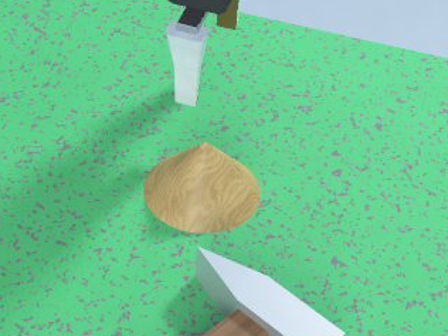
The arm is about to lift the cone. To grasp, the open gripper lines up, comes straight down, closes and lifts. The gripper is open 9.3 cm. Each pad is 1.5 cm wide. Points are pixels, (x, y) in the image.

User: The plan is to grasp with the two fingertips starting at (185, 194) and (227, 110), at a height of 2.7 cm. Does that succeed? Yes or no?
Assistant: No
